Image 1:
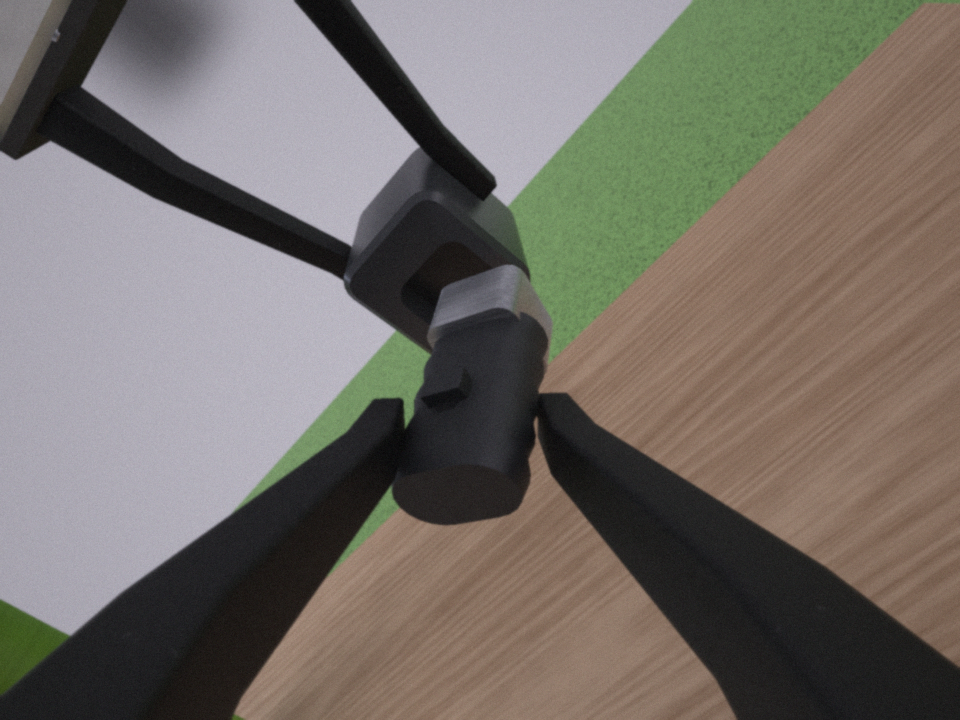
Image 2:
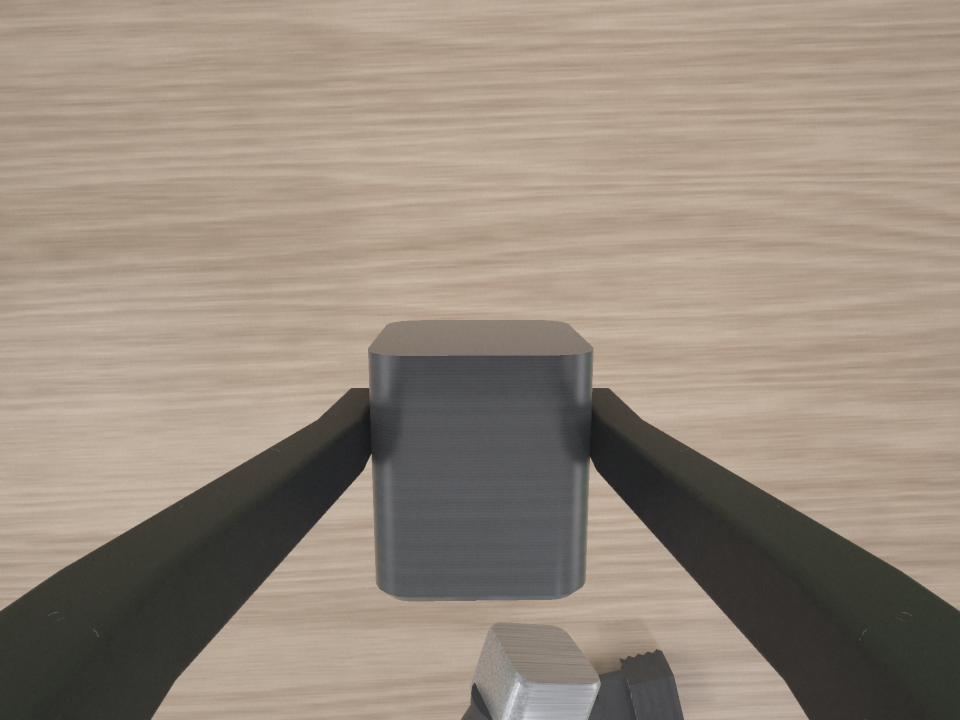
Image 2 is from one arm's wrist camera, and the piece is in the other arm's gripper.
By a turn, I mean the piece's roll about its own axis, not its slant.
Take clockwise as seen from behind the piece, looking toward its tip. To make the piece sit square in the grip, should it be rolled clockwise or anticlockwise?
clockwise

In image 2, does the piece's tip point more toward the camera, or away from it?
toward
